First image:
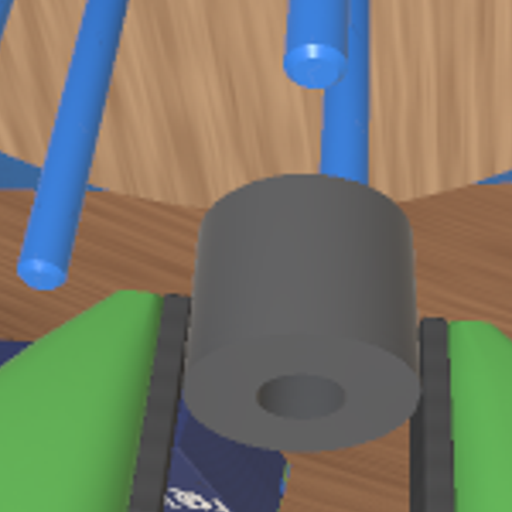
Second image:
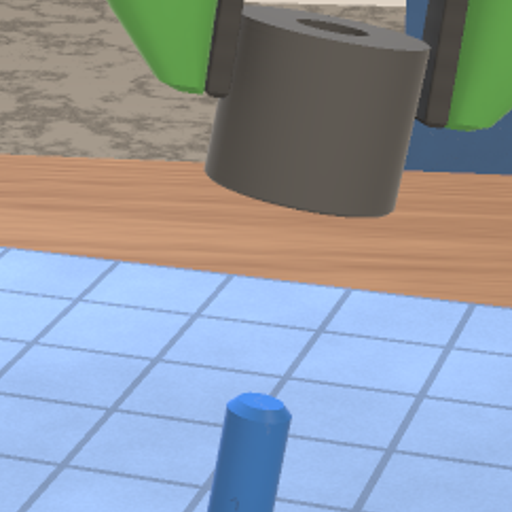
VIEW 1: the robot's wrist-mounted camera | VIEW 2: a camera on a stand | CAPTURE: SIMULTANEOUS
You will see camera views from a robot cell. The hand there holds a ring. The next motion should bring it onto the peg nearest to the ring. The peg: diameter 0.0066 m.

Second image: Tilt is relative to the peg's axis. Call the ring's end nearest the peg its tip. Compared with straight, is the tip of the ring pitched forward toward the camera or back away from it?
The tip is pitched forward toward the camera.

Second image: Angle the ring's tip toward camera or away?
away

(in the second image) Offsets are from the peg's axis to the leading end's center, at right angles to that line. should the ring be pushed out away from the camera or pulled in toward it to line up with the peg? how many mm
pulled in toward the camera, 1.0 mm

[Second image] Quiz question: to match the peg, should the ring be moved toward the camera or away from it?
Toward it
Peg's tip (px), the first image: [315, 73]
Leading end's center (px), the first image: [305, 240]
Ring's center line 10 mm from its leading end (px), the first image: [303, 333]
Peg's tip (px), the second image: [261, 401]
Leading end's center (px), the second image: [298, 190]
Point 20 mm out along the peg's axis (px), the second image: [297, 211]
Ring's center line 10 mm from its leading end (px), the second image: [319, 91]
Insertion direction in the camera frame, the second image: [-0.15, 0.96, 0.25]
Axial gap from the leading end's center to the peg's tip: 21.7 mm
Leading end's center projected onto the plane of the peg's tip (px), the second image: [259, 397]
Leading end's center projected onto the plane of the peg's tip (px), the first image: [315, 66]

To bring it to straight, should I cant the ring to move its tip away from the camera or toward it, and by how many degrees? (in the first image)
Tip toward the camera, 3°

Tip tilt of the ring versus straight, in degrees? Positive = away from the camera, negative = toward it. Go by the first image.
+3°
